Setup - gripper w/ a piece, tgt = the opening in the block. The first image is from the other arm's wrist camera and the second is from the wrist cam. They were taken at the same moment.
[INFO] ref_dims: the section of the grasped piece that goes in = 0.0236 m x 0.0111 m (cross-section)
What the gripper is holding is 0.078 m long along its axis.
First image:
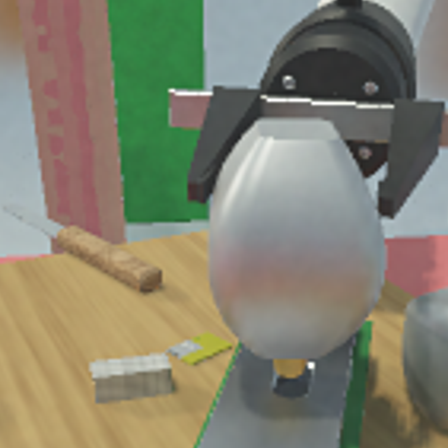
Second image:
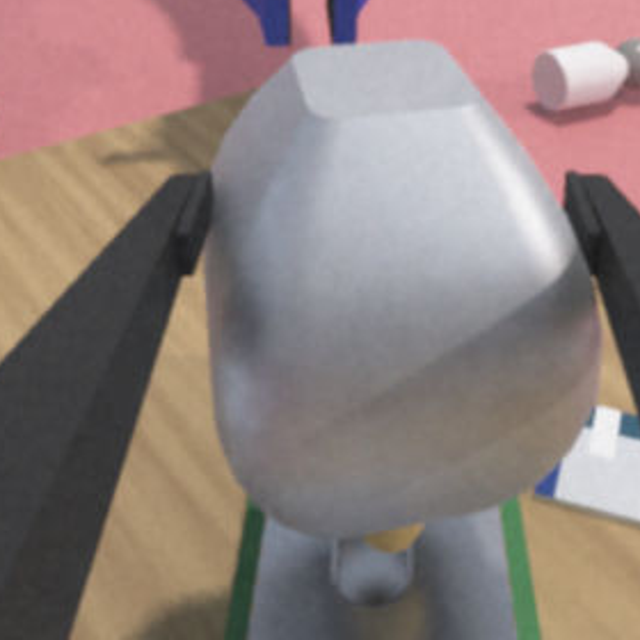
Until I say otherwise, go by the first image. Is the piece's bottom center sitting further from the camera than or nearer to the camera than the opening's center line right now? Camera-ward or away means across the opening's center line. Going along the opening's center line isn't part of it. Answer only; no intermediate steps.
nearer
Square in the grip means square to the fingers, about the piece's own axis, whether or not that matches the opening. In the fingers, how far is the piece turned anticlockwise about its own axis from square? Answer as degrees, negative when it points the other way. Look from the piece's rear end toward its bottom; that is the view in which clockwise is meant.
+12
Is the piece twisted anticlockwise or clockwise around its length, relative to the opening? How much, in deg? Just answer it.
12° anticlockwise
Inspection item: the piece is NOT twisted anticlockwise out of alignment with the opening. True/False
False
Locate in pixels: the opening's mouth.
(293, 377)
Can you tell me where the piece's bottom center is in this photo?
(288, 362)
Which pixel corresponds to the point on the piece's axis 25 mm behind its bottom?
(290, 295)
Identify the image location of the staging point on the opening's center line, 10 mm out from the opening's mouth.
(294, 352)
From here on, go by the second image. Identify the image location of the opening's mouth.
(372, 538)
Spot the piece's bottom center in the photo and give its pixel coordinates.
(382, 504)
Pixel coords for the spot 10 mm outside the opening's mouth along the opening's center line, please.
(372, 494)
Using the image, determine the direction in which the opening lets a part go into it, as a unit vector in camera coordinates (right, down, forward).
[0.00, 0.92, 0.39]
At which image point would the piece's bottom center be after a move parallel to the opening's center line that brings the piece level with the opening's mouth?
(382, 532)
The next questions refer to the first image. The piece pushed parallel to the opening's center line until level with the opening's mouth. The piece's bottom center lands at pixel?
(287, 378)
